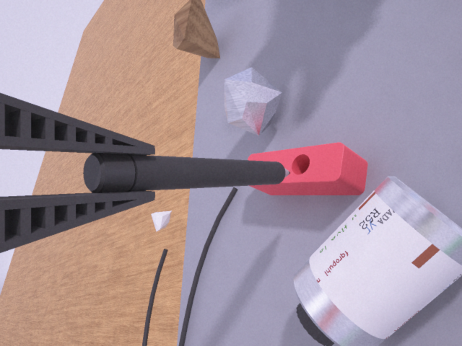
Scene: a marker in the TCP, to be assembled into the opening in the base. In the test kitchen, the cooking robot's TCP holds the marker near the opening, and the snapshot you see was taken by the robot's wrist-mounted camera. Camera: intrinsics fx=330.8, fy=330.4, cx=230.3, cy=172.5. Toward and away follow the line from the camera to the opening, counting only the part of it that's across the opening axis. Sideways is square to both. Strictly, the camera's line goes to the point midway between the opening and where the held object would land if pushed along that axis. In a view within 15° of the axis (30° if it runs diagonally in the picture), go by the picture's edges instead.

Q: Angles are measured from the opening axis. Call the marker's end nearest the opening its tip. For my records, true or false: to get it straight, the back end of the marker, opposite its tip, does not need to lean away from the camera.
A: False

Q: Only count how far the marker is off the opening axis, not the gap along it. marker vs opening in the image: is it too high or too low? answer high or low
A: low

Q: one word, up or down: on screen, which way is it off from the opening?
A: down

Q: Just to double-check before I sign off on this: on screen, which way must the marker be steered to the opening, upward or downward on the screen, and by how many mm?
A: Upward, 9 mm

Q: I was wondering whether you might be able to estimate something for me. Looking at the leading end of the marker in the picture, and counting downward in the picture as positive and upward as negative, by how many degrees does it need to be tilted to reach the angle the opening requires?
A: +13°
